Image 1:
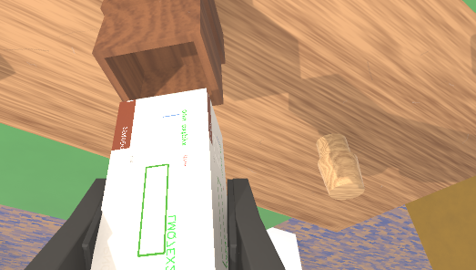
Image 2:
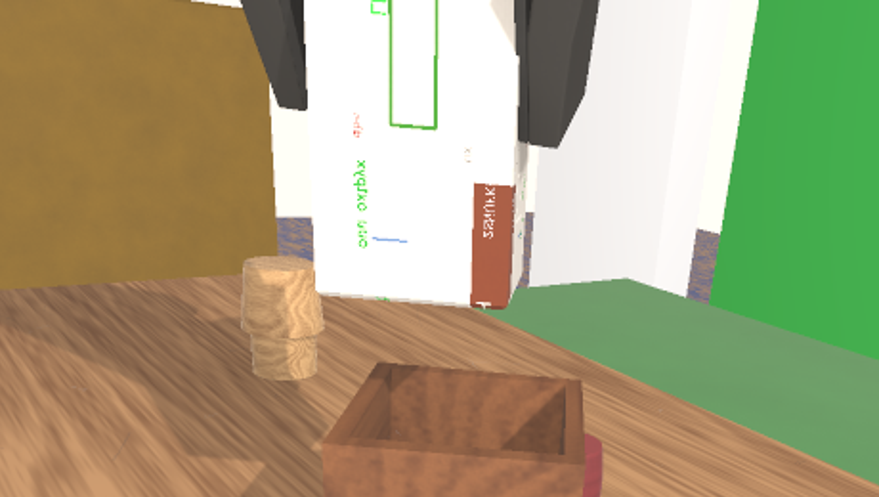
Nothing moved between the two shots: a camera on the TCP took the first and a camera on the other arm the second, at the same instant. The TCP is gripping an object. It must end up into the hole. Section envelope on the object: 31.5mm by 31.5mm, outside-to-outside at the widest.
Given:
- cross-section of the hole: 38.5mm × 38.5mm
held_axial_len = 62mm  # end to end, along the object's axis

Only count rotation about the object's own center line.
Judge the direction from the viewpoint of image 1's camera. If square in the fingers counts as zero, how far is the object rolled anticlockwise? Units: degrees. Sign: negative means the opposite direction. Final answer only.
10
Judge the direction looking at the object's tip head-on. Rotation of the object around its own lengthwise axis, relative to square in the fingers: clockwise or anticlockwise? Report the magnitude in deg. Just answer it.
10 degrees clockwise
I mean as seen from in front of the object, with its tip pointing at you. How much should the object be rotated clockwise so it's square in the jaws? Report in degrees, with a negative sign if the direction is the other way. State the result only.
-10
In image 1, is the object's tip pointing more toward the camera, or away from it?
away
